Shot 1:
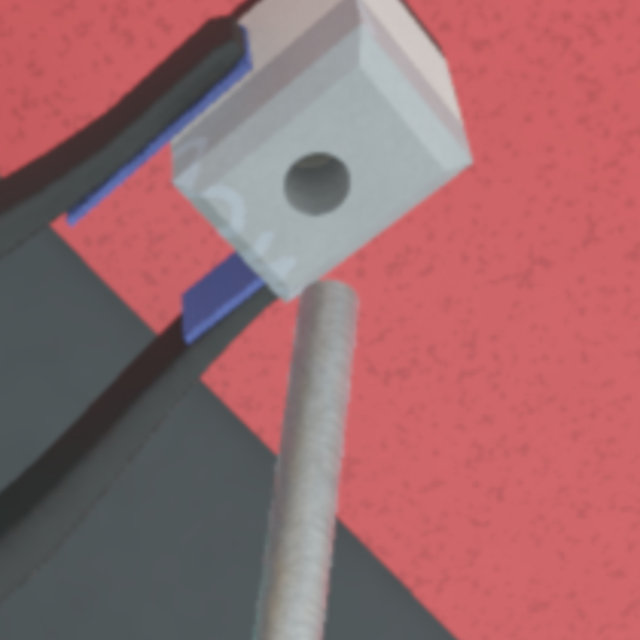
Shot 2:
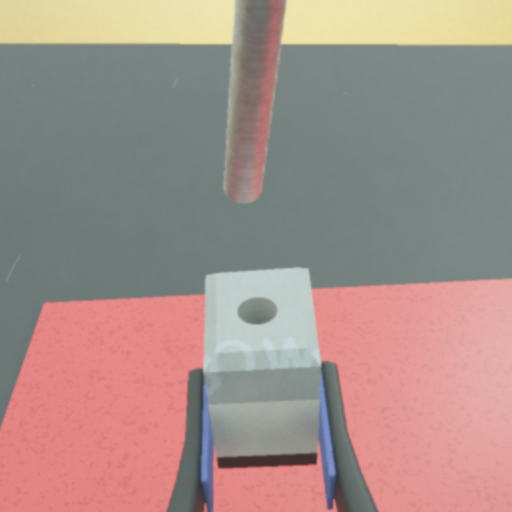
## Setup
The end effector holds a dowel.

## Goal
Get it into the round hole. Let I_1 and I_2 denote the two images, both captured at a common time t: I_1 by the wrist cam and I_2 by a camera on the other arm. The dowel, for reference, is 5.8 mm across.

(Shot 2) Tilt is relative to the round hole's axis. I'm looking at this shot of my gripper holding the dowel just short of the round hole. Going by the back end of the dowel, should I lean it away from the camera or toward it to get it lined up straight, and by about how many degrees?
Away from the camera, 17°
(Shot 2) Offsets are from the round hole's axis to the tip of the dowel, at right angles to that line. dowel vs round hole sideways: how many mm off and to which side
1.2 mm, left
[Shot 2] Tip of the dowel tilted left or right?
Left
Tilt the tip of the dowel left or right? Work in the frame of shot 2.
Right
